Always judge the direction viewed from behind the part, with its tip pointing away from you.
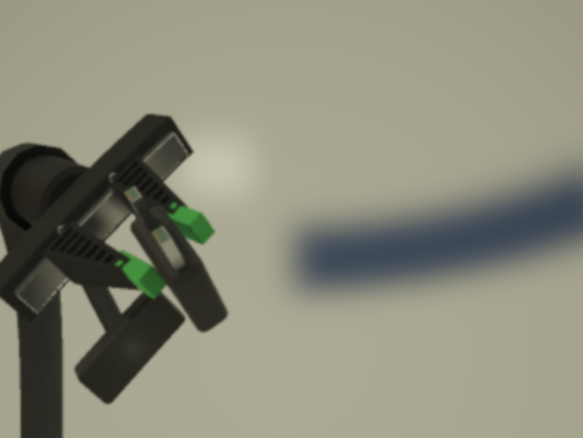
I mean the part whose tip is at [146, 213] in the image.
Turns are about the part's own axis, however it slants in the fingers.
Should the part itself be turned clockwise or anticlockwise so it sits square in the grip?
clockwise
